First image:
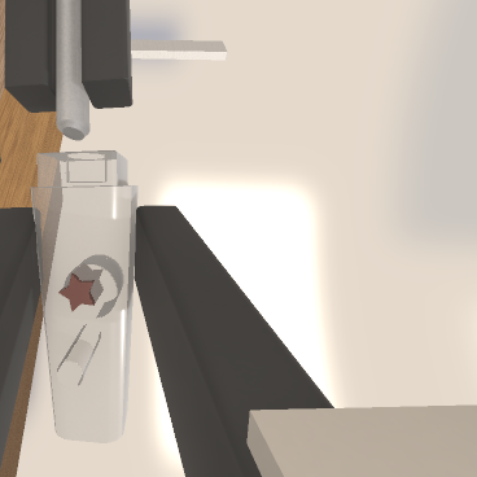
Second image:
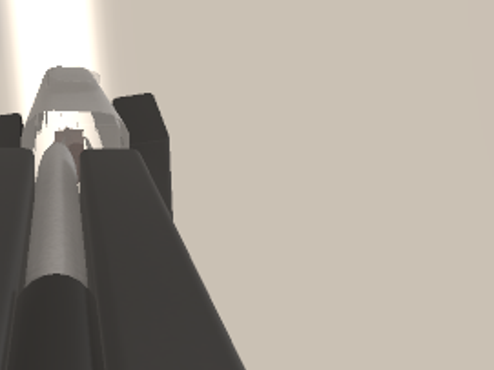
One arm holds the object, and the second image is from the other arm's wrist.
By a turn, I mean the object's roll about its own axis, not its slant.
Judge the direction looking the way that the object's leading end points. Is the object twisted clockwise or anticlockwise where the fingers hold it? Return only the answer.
Anticlockwise
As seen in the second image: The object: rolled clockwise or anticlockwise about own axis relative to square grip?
Clockwise
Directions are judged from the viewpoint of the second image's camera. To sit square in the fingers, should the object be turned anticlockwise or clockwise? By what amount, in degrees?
Anticlockwise, 11 degrees
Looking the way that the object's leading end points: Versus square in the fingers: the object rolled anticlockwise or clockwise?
Anticlockwise
